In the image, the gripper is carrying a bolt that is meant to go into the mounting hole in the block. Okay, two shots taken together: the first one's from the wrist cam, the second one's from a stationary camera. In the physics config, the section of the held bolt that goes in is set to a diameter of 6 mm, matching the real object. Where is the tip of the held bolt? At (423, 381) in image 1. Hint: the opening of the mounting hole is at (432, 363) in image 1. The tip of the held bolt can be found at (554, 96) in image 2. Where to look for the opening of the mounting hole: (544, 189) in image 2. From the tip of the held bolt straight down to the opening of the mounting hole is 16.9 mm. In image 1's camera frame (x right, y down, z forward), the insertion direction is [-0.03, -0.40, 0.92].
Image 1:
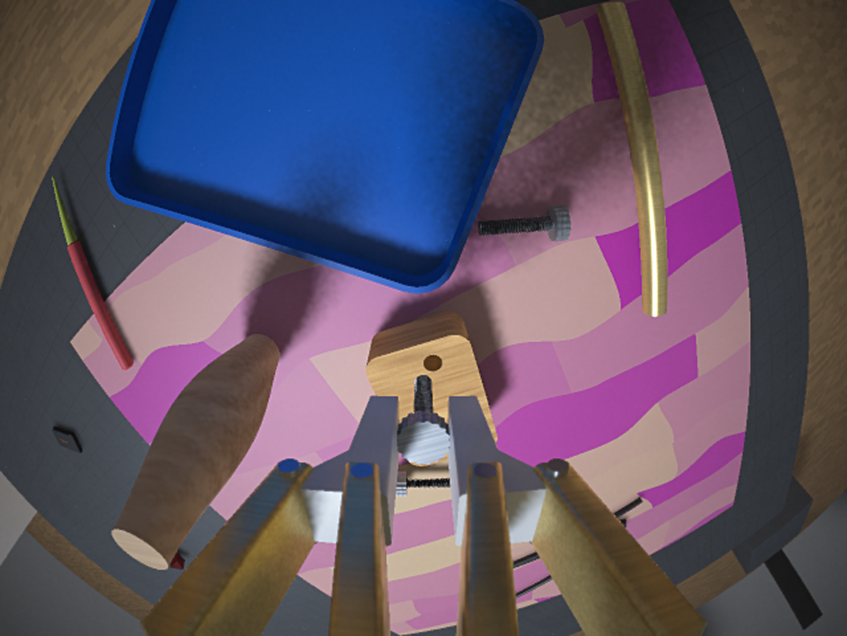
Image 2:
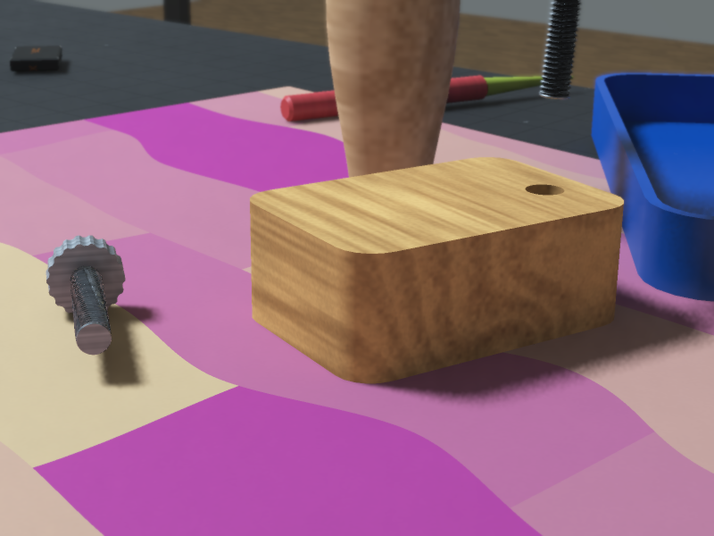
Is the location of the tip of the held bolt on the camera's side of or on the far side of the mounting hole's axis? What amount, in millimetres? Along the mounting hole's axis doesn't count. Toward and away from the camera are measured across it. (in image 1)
camera's side, 3 mm
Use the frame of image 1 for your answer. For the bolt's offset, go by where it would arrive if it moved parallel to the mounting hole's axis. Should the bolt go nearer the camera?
No
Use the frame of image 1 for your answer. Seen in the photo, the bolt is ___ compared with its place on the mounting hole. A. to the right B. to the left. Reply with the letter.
B
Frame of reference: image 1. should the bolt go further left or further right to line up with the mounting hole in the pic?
further right
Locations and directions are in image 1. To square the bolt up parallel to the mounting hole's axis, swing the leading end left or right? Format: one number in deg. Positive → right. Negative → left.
-1
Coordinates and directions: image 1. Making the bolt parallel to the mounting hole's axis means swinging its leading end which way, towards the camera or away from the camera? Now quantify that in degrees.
towards, 5°
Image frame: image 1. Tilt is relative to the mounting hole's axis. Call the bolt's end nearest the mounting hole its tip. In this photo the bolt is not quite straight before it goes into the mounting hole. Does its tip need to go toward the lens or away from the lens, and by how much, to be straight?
Toward the lens, 5°
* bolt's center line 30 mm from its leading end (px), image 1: (423, 434)
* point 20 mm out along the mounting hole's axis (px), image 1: (435, 393)
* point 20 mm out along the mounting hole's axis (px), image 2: (551, 85)
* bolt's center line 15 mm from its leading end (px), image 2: (564, 16)
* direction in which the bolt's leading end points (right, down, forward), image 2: [-0.09, 0.95, 0.29]
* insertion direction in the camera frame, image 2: [-0.01, 0.94, 0.33]
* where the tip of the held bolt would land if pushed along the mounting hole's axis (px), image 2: (548, 183)
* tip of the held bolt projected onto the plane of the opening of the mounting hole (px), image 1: (422, 357)
